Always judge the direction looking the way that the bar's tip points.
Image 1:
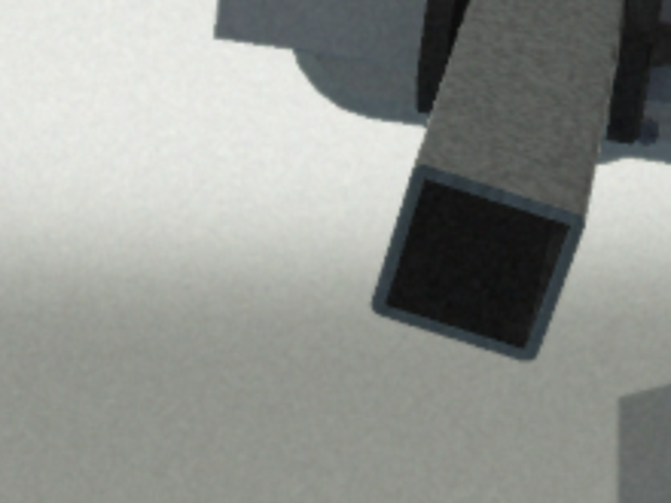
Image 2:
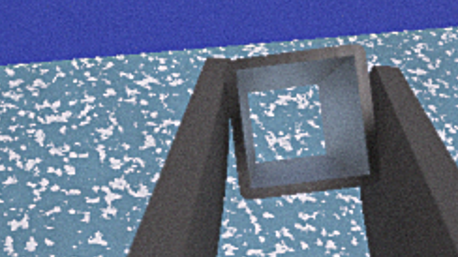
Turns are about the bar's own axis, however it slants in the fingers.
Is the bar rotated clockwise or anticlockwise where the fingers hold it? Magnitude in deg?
10° anticlockwise
